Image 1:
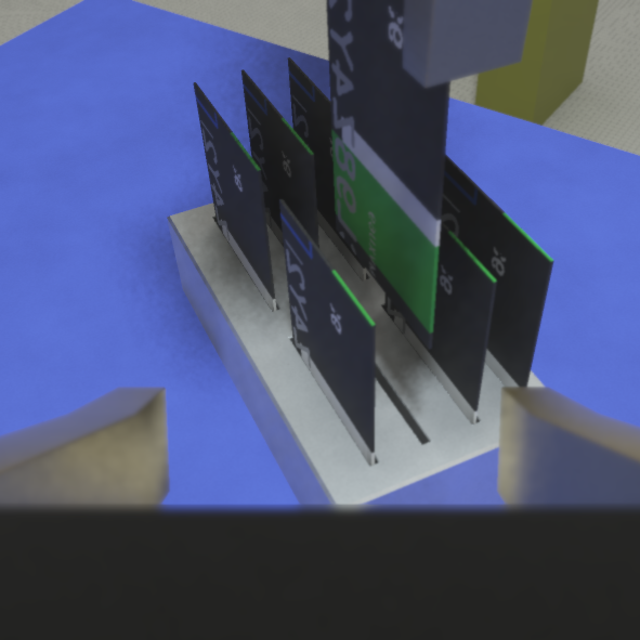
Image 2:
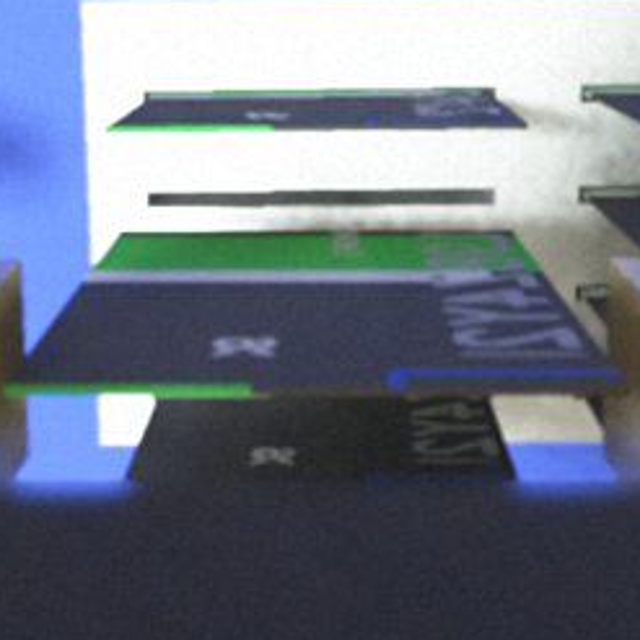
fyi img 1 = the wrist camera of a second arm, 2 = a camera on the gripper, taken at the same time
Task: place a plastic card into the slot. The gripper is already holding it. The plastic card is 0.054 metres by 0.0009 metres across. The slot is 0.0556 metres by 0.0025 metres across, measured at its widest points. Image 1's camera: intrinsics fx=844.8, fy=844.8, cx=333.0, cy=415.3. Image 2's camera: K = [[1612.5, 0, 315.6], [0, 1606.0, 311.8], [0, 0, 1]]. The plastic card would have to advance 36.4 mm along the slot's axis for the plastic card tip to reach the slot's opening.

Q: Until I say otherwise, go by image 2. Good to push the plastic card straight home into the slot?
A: Yes. It's lined up and straight, so guide it straight in.
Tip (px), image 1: (380, 285)
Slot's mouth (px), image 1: (380, 377)
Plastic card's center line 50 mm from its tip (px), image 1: (381, 110)
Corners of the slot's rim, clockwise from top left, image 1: (336, 321), (343, 318), (430, 441), (422, 444)
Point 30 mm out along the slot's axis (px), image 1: (381, 302)
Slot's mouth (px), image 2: (320, 198)
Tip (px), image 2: (316, 232)
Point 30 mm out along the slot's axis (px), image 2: (318, 227)
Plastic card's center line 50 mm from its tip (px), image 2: (316, 306)
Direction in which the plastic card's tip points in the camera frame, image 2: [0.00, -0.21, 0.98]
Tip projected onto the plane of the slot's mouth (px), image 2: (318, 195)
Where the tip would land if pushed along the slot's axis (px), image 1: (379, 378)
